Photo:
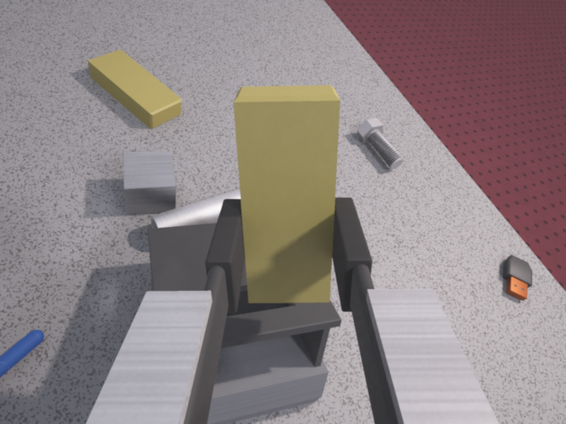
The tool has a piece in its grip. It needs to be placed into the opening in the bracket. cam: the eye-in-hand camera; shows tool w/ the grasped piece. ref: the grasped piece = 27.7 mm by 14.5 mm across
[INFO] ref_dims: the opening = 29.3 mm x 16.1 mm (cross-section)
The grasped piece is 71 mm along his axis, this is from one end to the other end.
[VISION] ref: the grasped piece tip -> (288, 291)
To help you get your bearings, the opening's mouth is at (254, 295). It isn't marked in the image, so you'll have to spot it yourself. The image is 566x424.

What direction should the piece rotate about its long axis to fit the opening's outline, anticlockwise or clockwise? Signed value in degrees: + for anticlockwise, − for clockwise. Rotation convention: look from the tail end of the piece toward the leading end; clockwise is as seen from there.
18.9

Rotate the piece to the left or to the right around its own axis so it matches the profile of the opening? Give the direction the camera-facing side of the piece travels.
right

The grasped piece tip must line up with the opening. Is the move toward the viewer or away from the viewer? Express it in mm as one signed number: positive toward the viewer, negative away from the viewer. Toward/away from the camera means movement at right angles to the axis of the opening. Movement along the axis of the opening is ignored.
-17.3

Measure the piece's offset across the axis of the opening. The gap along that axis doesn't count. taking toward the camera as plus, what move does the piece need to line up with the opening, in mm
-17.3 mm

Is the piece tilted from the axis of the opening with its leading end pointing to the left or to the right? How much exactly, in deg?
7.8° right

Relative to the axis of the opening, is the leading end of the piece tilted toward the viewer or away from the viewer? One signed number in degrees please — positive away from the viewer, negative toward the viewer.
-2.4

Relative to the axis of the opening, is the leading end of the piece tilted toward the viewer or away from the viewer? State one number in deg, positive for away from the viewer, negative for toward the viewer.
-2.4

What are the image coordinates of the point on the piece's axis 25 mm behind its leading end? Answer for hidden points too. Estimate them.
(288, 232)

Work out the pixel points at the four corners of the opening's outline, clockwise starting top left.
(216, 287), (281, 278), (293, 304), (223, 315)

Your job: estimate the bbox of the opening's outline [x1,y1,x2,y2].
[216, 278, 293, 315]

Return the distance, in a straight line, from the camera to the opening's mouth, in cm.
17.4 cm

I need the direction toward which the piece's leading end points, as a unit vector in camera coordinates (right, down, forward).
[0.02, 0.87, 0.48]

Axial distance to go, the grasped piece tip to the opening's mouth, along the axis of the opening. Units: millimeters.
21.1 mm

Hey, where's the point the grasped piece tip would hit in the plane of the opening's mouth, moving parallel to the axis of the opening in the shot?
(282, 331)

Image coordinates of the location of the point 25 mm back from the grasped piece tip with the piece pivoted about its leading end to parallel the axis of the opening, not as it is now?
(298, 234)
